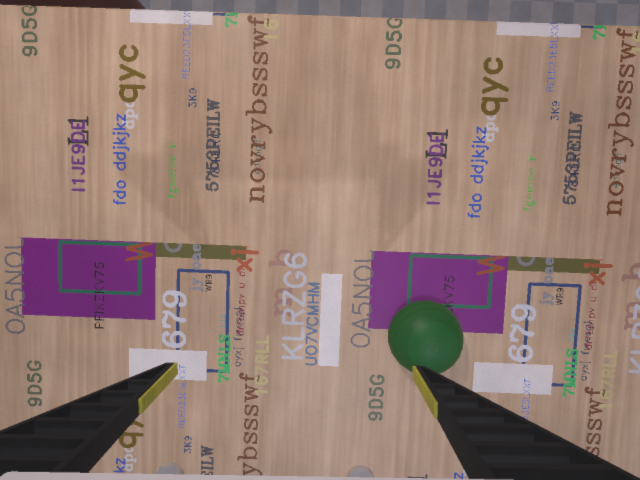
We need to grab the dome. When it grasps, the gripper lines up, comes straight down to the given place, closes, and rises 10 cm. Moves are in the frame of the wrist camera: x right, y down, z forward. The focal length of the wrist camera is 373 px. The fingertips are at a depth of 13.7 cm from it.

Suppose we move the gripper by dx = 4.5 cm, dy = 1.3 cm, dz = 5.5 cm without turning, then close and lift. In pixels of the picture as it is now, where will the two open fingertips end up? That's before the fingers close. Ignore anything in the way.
[305, 357] and [473, 359]

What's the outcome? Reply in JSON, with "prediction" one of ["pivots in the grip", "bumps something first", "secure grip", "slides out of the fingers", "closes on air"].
{"prediction": "slides out of the fingers"}
